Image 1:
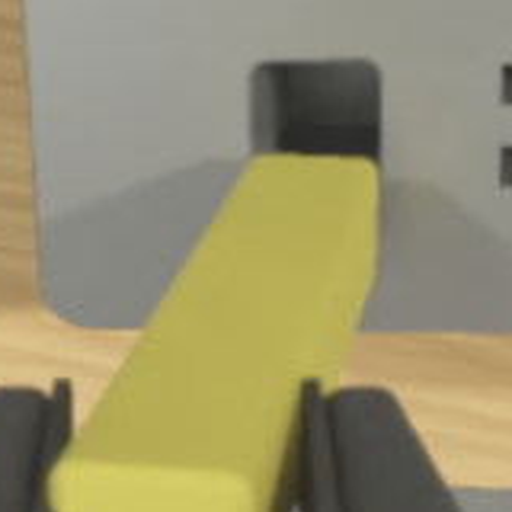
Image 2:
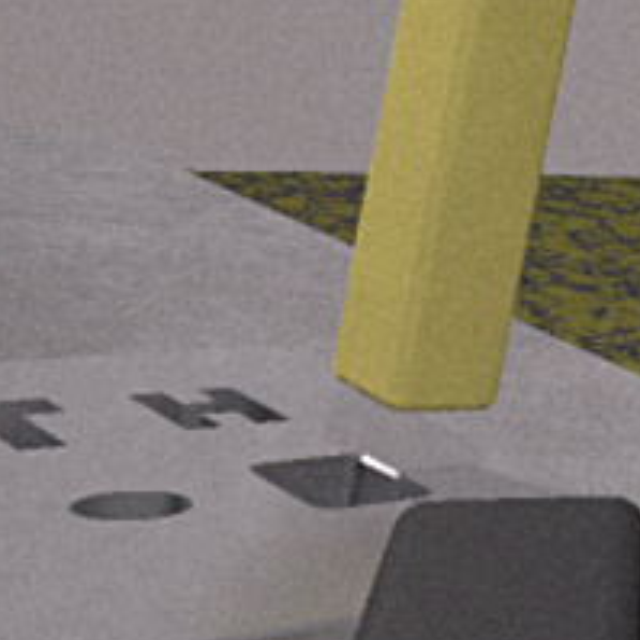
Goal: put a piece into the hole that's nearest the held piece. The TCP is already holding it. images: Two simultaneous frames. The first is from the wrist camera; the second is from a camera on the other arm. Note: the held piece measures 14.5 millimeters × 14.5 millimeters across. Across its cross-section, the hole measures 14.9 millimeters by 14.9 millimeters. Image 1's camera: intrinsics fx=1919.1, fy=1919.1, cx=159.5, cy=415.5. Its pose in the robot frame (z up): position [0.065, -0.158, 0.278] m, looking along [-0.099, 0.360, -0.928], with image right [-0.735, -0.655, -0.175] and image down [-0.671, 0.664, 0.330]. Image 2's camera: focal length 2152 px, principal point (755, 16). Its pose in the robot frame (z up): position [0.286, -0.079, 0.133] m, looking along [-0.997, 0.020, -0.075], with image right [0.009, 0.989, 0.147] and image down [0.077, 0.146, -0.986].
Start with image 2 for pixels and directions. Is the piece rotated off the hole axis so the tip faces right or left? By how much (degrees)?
Left, 3 deg
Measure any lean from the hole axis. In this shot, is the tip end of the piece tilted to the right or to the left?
It's tilted to the left.
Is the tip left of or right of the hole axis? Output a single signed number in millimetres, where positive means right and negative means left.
6.5
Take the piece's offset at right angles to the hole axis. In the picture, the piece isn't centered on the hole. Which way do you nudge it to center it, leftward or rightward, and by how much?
Leftward, 6.5 mm
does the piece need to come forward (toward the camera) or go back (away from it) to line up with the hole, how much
forward, 5.5 mm
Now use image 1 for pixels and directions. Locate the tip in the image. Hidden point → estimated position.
(312, 217)
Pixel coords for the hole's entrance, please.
(315, 127)
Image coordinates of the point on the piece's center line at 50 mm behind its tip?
(239, 373)
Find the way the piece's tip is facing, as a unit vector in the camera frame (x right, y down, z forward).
[0.20, -0.37, 0.91]
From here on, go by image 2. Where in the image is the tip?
(411, 394)
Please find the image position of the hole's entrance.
(340, 480)
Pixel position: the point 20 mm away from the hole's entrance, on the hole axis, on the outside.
(364, 303)
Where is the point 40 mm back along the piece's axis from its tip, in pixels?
(479, 47)
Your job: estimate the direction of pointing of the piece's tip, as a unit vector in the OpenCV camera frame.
[-0.20, 0.98, 0.06]
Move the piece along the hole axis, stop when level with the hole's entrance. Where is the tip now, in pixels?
(400, 471)
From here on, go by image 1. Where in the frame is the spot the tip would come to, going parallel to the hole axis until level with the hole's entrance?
(320, 199)
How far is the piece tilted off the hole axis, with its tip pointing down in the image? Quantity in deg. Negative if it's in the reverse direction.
-3
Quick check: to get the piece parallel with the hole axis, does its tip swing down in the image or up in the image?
Down
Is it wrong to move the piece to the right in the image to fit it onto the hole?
Yes
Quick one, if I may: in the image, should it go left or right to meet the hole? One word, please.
left
